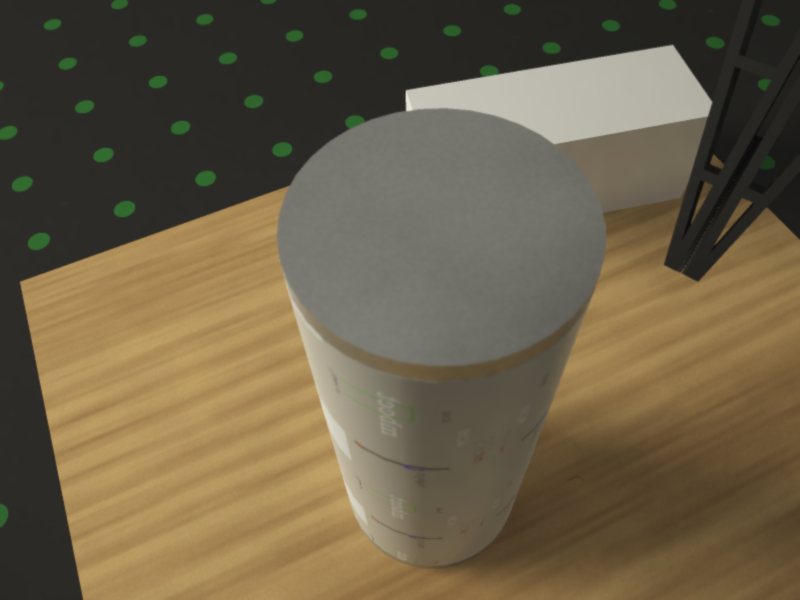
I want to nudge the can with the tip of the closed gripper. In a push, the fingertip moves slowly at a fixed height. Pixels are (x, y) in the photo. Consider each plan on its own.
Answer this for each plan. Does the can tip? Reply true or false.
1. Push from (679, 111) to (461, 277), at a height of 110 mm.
true
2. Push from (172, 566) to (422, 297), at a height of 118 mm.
true
